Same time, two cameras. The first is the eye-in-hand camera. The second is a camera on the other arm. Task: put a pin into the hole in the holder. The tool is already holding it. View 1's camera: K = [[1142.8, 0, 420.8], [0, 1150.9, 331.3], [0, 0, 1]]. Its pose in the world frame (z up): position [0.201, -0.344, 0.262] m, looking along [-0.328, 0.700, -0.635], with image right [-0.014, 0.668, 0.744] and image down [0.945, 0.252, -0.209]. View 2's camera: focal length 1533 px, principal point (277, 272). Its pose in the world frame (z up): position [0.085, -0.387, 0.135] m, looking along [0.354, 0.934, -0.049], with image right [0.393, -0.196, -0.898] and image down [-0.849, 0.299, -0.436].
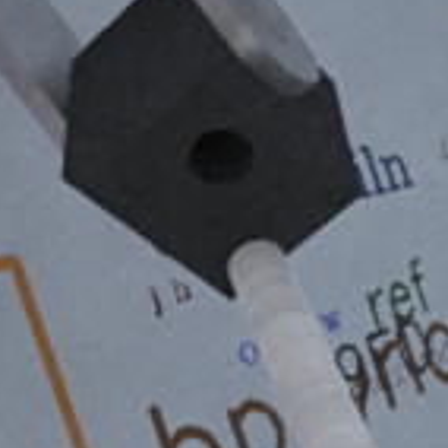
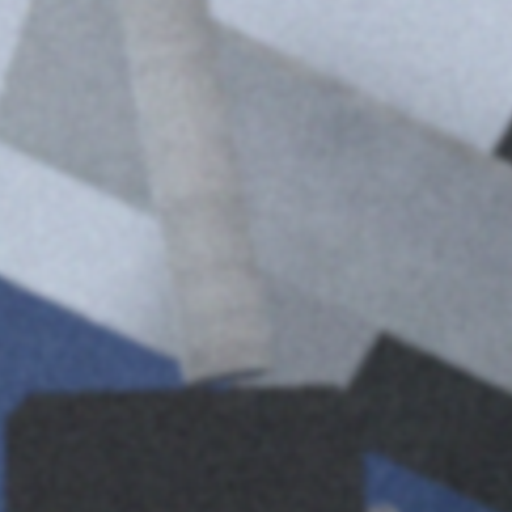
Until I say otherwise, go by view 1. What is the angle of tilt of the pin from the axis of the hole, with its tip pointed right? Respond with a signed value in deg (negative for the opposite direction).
-11
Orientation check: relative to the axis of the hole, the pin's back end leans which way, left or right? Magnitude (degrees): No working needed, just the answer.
11 degrees right
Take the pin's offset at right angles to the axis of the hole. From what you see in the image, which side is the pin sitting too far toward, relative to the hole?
The right
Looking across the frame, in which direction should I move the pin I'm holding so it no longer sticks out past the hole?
To the left.
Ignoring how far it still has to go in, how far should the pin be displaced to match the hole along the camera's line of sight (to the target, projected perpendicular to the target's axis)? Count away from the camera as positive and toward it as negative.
-20.1 mm
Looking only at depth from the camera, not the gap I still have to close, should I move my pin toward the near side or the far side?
Toward the near side.
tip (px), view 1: (256, 264)
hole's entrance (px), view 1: (221, 158)
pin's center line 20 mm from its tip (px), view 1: (291, 343)
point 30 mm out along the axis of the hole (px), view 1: (233, 285)
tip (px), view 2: (231, 377)
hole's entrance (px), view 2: (126, 389)
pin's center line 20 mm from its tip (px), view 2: (198, 191)
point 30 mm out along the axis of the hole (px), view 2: (119, 65)
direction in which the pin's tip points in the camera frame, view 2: [0.18, 0.97, -0.19]
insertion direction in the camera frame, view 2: [0.03, 1.00, -0.08]
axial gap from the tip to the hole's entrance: 1.0 mm
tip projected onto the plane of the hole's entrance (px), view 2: (231, 387)
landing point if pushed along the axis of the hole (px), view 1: (256, 260)
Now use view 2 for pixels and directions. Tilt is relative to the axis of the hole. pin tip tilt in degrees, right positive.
8
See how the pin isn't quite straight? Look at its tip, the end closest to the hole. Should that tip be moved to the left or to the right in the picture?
Left
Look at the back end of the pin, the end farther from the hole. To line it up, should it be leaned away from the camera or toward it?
Toward it
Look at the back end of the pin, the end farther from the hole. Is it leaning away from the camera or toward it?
Away
